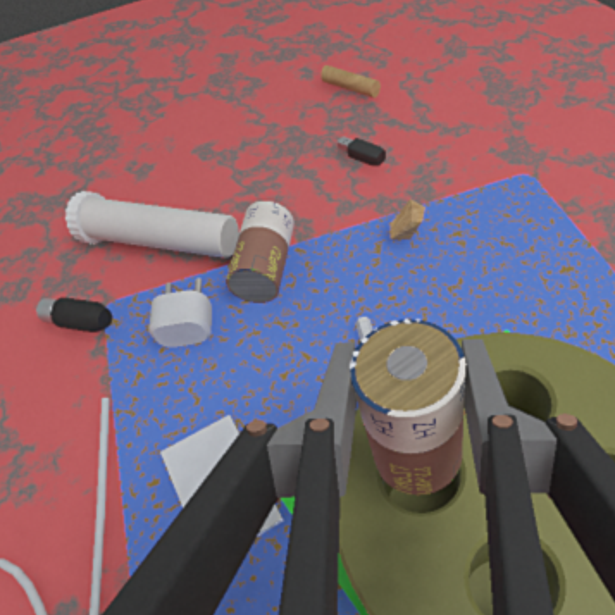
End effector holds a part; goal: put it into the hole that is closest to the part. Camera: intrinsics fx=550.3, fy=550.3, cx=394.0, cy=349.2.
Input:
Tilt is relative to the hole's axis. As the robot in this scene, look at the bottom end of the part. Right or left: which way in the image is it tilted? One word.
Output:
right
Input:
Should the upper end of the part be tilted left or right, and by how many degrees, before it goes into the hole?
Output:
Right, 2 degrees
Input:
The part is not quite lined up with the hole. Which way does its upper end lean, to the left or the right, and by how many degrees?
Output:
To the left, 2°
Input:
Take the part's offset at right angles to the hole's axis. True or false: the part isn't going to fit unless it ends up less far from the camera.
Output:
False
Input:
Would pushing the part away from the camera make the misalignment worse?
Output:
No
